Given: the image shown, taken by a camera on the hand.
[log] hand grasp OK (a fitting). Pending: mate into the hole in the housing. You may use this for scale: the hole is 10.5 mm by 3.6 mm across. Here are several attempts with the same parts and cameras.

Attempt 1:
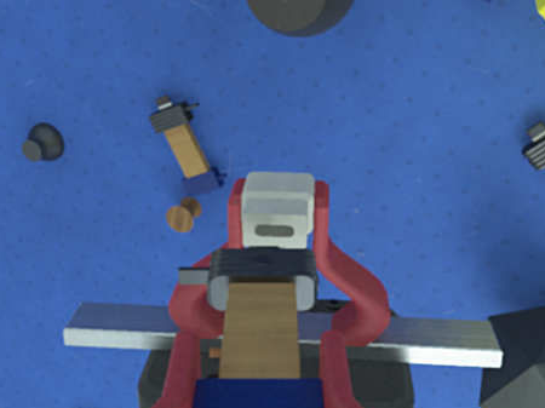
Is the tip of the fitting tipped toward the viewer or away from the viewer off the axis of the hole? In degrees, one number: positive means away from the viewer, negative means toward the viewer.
1
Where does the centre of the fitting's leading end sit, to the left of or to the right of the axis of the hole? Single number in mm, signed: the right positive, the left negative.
-1.9
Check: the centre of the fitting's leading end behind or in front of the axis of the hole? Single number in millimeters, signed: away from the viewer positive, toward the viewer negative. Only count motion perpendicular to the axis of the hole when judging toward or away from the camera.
3.4
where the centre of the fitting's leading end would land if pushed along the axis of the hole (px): (265, 240)

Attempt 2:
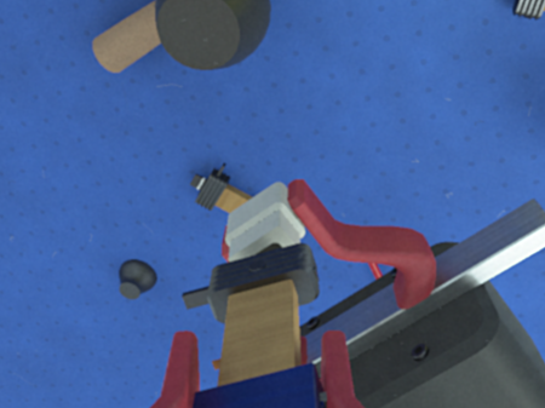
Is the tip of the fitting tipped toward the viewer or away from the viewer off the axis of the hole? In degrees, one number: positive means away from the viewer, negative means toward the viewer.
2
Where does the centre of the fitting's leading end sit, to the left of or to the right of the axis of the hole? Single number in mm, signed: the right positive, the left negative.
0.1
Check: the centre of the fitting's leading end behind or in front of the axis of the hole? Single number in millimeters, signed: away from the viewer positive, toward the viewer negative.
-0.1
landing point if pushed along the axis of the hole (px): (264, 255)

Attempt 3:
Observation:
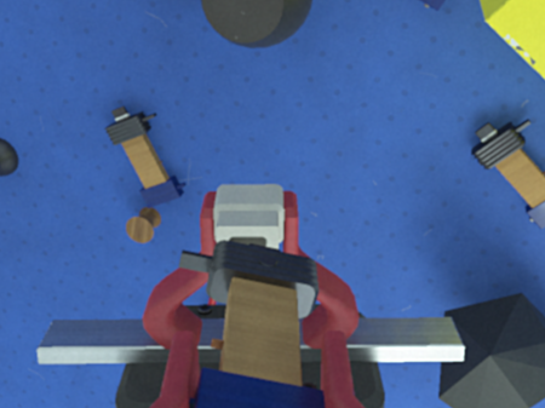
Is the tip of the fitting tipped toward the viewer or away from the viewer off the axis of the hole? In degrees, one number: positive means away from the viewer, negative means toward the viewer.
0
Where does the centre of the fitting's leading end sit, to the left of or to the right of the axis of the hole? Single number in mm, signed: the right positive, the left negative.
4.3
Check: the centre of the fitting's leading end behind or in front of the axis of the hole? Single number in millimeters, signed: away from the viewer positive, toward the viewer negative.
-3.0
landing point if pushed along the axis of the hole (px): (264, 233)
